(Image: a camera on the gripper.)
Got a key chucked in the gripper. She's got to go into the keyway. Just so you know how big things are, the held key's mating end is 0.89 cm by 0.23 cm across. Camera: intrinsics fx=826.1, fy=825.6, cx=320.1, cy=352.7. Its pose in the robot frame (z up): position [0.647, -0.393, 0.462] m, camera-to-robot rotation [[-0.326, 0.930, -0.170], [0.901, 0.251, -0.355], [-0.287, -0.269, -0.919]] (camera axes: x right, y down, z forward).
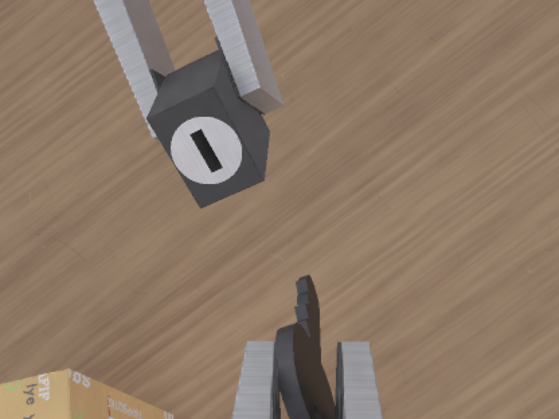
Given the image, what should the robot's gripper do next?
Turn the key 5° counterclockwise, as seen from its tail end. Shift the key 24 mm left and 21 mm to the near side. Then slide it straight in.
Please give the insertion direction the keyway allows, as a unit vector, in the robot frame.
[-0.68, -0.44, -0.58]
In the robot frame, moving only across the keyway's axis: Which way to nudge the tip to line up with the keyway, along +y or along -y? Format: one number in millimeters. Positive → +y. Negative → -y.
-19
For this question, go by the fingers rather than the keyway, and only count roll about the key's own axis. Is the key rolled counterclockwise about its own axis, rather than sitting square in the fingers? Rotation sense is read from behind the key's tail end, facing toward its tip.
Yes
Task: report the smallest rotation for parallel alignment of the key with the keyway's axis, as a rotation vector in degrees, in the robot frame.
[1, -1, 0]
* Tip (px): (306,280)
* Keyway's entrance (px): (206,151)
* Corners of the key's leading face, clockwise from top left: (299,277), (309,274), (314,284), (304,287)
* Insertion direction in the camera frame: [-0.01, -0.59, 0.81]
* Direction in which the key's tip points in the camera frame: [-0.02, -0.60, 0.80]
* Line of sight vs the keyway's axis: 23°
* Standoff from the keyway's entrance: 12 mm
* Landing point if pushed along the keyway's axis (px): (307,253)
